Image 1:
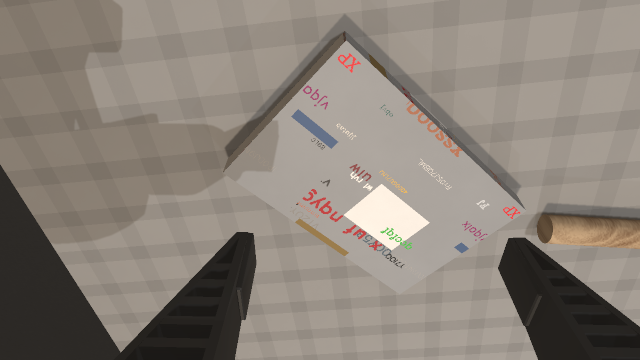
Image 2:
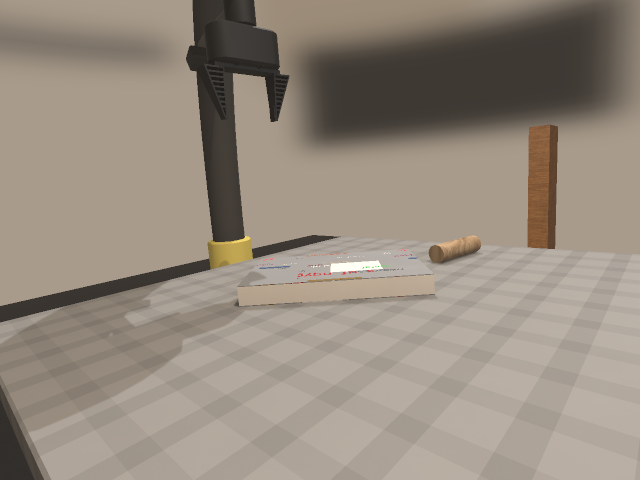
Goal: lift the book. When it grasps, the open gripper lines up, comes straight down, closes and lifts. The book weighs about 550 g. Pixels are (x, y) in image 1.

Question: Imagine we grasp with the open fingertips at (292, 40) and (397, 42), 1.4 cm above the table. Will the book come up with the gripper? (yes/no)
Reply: no
